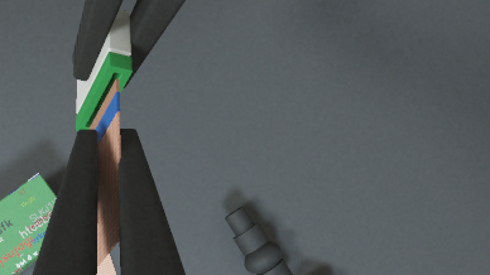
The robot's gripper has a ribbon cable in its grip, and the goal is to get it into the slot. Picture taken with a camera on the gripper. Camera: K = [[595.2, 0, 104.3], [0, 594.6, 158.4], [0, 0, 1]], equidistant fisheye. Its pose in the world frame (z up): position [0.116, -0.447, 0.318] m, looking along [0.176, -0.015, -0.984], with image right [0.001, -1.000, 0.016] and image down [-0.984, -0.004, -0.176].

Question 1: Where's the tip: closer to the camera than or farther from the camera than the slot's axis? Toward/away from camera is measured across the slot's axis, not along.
Closer
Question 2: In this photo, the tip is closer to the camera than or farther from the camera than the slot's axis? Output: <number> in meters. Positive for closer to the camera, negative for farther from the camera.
0.009
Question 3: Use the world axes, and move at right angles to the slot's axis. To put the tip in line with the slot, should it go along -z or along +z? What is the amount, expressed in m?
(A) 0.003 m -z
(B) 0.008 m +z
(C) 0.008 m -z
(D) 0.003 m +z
C
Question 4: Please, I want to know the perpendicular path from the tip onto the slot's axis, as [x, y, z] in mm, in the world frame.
[-3.6, -0.3, -8.1]
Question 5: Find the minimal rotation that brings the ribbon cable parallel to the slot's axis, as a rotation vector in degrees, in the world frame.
[0, 0, 0]
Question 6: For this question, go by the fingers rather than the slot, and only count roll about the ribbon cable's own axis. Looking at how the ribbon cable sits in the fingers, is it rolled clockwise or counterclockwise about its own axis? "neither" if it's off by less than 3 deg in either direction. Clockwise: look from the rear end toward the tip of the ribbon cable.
Clockwise
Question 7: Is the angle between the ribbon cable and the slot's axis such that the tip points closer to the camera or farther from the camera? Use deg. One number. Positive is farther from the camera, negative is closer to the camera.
0.0
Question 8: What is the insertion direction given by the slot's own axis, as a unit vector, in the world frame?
[0.91, 0.00, -0.41]
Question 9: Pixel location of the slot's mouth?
(102, 102)
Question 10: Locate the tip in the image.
(101, 108)
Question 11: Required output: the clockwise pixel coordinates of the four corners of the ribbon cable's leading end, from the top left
(115, 79), (119, 79), (89, 134), (86, 134)
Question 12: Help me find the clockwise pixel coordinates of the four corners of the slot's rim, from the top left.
(114, 73), (121, 74), (91, 128), (85, 127)
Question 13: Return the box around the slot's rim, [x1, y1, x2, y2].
[85, 73, 121, 128]
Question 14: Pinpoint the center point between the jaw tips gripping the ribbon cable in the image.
(107, 146)
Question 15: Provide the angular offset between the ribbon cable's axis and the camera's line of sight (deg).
50.9 deg
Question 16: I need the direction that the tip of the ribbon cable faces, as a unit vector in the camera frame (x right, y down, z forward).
[0.00, -0.83, 0.56]
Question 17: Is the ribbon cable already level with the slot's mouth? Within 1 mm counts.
No
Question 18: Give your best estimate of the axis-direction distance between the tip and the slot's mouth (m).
0.009 m
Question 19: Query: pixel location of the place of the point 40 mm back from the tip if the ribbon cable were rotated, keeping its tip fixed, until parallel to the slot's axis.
(102, 252)
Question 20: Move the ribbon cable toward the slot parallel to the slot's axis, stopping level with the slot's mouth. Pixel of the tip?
(101, 81)
